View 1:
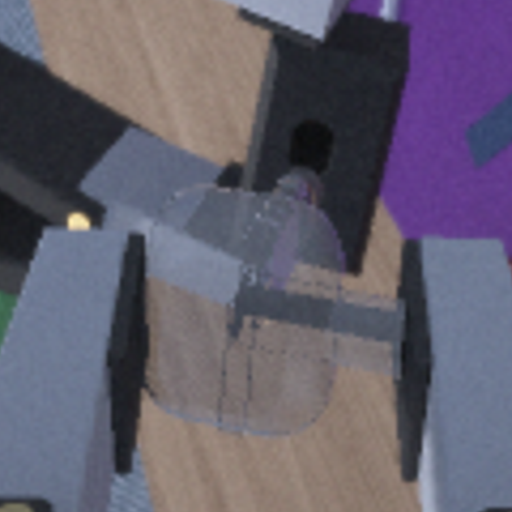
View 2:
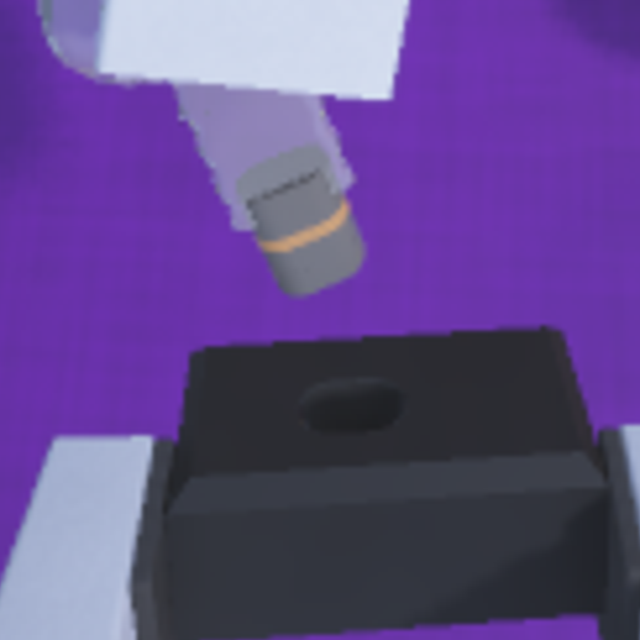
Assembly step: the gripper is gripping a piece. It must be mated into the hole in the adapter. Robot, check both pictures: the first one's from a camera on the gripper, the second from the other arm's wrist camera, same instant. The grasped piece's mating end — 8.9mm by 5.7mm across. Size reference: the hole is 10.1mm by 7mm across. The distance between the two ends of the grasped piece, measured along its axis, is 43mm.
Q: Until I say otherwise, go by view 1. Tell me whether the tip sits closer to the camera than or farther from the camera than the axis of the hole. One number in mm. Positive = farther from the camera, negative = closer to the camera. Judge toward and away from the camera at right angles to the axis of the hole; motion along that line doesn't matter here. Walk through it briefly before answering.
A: View 1: tip at [302, 198], hole at [311, 149]
View 2: tip at [322, 267], hole at [352, 404]
Let g be the gap along the axis, d the offset away from view 1's camera, and s the offset to the right in view 1
s ≈ -0.1 mm
In view 1 it looks 6.8 mm out along the axis: 0.58 g + 0.82 d = 6.8
In view 2 it looks 11.9 mm out along the axis: 0.79 g + 0.02 d + 0.62 s = 11.9
Solving: g = 15.2 mm, d = -2.5 mm
Answer: -2.5
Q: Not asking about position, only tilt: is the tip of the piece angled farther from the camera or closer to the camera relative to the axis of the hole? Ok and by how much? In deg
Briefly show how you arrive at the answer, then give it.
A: If it were straight, the piece would be seen about 38° from end-on
It's seen about 22° from end-on
Its tail end leans 38 - 22 = 16° closer to the camera, so its tip points farther from the camera
Answer: farther, 16 degrees
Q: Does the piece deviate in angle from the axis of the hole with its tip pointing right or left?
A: right
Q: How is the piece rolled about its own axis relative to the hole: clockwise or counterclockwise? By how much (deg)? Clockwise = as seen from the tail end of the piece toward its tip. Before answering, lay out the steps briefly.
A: Across its tip, its midline runs from [284, 195] to [320, 201]
Matched to the hole, that would run from [284, 192] to [320, 203]
So it's rolled about 9° counterclockwise
Answer: counterclockwise, 9 degrees
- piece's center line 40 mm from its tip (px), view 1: [230, 323]
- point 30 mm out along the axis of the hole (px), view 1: [286, 286]
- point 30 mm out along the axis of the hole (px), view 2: [343, 122]
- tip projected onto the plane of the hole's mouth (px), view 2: [327, 407]
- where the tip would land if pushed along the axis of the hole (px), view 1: [313, 135]
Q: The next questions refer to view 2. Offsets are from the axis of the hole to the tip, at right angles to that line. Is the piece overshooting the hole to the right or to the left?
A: left
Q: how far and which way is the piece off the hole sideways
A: 2.5 mm left
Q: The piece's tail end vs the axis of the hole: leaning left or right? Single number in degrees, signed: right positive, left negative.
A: -17
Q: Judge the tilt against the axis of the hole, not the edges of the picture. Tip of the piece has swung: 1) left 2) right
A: 2
